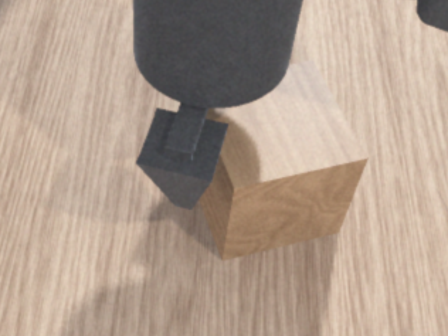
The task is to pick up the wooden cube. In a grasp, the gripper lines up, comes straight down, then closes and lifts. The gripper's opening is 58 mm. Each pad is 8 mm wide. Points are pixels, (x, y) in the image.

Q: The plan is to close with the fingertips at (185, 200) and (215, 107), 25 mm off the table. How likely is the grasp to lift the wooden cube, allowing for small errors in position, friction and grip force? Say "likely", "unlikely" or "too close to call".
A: unlikely
